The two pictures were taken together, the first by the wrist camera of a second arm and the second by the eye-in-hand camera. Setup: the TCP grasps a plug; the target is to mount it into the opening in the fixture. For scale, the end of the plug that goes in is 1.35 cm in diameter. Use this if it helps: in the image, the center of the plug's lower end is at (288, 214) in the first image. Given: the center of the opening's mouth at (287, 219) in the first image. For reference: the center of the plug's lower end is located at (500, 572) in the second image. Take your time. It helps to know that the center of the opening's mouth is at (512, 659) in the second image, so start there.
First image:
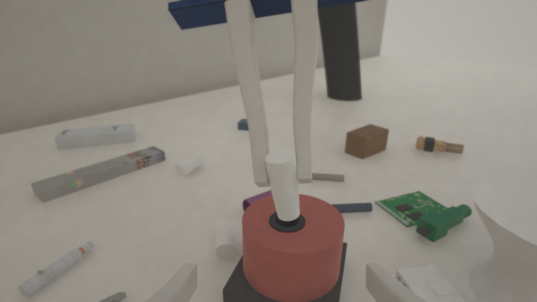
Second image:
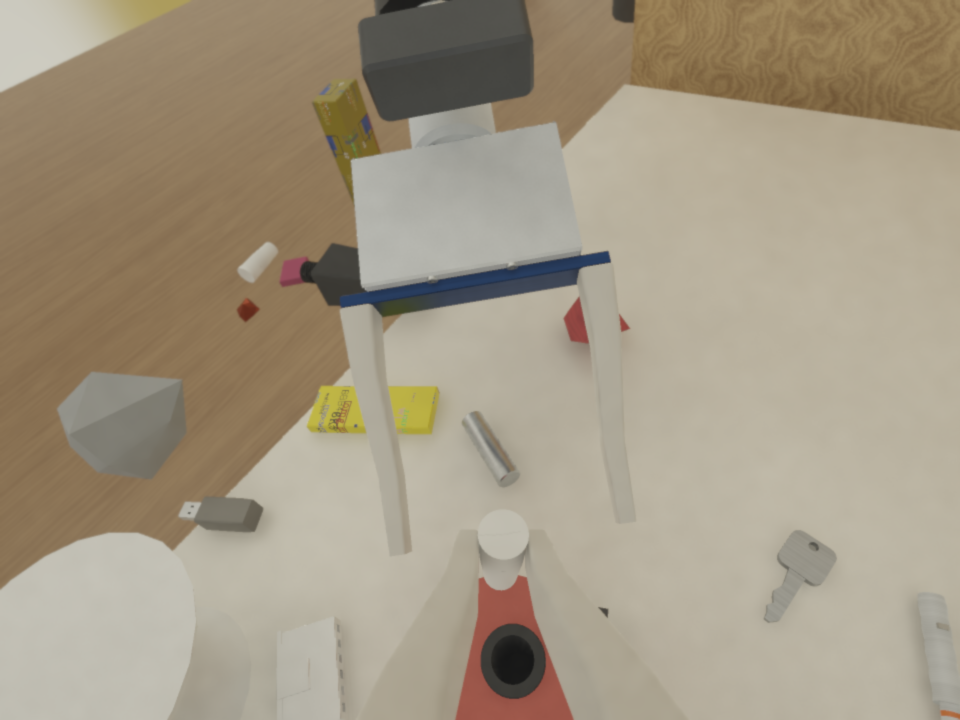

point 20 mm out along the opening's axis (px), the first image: (288, 189)
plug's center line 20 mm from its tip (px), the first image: (283, 179)
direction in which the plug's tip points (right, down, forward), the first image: [0.15, 0.90, 0.41]
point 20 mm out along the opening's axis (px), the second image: (505, 648)
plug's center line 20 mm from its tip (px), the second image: (502, 549)
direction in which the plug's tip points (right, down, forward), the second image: [0.00, 0.65, 0.76]
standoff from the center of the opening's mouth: 18.5 mm
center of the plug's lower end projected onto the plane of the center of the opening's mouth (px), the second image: (507, 588)
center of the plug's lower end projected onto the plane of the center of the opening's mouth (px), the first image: (287, 244)

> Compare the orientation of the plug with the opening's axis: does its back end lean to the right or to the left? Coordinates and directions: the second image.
right

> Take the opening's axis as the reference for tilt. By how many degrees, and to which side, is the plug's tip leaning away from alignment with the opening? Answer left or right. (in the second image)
9 degrees, left

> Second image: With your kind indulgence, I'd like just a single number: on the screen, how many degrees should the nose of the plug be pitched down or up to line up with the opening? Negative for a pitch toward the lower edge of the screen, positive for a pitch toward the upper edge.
+2°

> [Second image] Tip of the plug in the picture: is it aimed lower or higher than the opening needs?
lower

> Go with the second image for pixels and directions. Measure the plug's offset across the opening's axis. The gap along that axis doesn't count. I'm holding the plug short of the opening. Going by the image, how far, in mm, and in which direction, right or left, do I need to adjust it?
1.2 mm, right

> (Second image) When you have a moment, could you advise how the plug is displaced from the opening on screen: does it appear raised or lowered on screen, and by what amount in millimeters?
Raised, 22.1 mm

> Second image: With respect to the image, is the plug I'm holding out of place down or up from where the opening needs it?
up
